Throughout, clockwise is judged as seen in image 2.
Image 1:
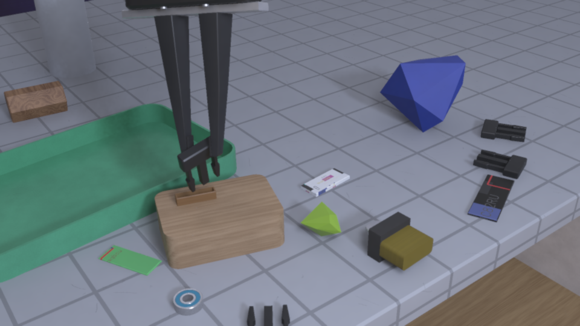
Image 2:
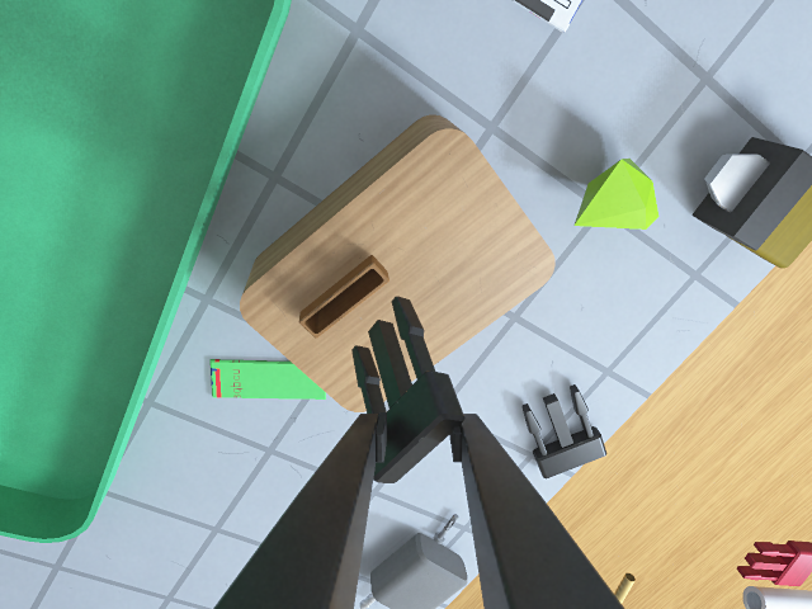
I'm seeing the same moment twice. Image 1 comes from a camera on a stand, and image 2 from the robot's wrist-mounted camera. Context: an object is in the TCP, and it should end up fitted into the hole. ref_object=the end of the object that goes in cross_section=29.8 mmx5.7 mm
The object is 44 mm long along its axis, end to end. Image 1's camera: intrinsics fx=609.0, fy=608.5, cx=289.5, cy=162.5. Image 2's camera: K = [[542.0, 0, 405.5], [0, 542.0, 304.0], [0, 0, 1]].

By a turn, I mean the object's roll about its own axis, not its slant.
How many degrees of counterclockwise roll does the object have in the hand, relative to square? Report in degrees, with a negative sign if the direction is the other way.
-36
